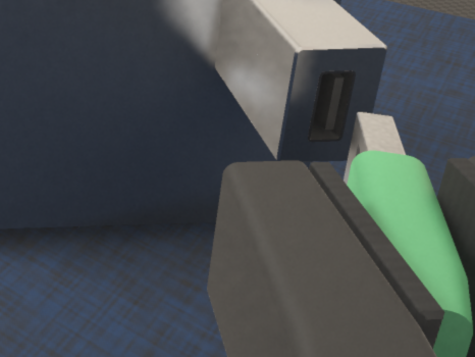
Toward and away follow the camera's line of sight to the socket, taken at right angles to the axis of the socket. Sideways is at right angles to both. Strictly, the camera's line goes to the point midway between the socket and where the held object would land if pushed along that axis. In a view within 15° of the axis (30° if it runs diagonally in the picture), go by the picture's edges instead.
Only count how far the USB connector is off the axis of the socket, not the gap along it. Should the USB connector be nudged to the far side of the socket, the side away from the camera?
Yes
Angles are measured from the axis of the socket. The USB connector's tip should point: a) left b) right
a
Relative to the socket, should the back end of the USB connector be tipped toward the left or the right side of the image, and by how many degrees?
Toward the right side, 13 degrees
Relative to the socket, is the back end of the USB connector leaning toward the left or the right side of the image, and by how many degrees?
Toward the left side, 13 degrees
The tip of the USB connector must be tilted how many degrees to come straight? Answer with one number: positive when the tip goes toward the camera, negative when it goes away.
+16°
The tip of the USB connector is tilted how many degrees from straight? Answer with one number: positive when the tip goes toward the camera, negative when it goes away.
-16°
